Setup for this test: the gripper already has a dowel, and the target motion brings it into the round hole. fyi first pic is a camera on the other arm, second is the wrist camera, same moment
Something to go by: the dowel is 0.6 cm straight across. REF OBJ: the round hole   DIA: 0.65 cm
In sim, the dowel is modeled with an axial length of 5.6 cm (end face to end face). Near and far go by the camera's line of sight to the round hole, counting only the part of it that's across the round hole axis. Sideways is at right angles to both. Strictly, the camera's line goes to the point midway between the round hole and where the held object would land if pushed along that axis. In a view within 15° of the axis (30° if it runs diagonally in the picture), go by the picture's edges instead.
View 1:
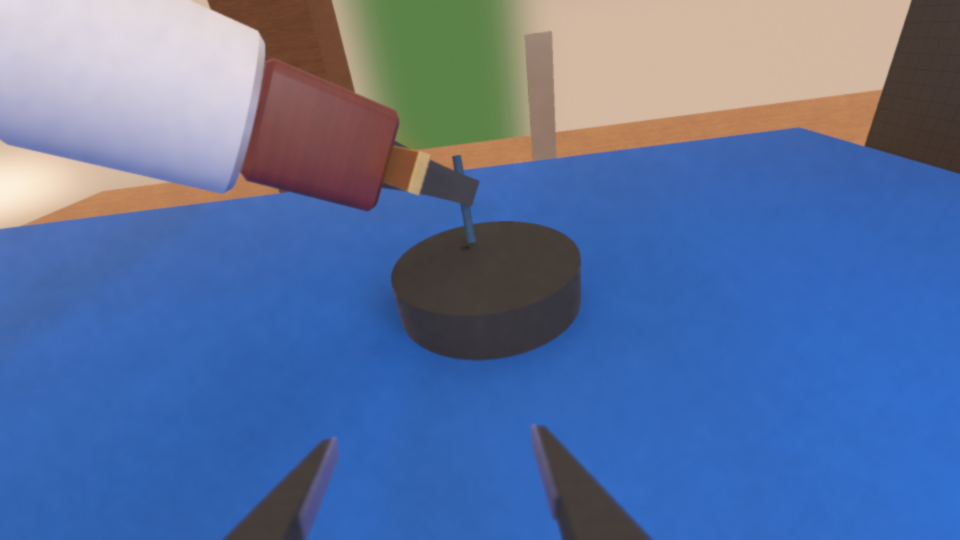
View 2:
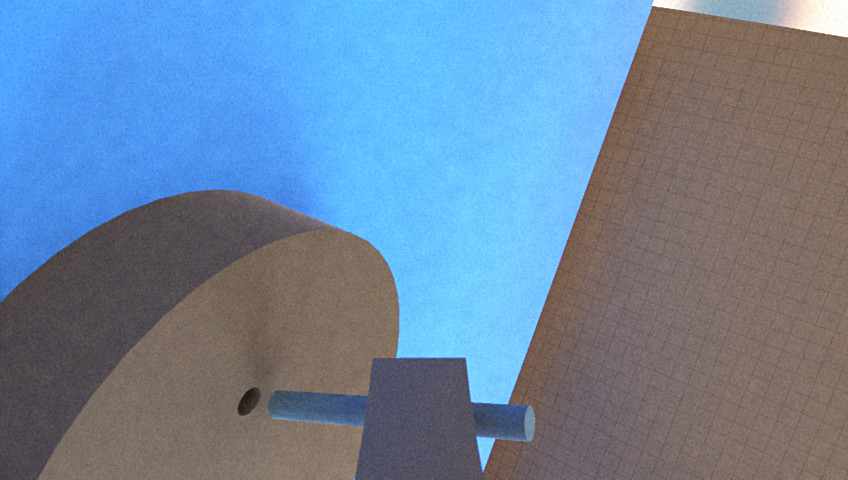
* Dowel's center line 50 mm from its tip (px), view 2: [495, 421]
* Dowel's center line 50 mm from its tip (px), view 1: [458, 165]
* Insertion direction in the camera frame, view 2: [-0.85, -0.33, 0.41]
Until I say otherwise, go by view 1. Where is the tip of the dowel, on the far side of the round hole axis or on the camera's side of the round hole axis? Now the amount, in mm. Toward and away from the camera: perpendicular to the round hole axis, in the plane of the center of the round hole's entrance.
Camera's side, 0.5 mm
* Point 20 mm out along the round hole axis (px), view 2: [323, 446]
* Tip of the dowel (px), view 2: [277, 404]
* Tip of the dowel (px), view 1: [471, 242]
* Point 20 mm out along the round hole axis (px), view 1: [460, 220]
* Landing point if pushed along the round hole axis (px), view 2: [265, 397]
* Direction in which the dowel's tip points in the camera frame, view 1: [0.17, 0.98, 0.11]
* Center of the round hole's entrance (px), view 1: [464, 248]
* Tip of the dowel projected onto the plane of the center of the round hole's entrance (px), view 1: [472, 247]
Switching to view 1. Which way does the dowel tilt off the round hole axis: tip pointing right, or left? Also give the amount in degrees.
Right, 1°
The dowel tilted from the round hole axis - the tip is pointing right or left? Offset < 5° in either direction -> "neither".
neither
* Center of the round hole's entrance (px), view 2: [249, 401]
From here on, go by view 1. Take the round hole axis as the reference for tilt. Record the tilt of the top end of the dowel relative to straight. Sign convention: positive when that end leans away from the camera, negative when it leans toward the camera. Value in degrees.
23°
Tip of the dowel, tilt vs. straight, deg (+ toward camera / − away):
23°
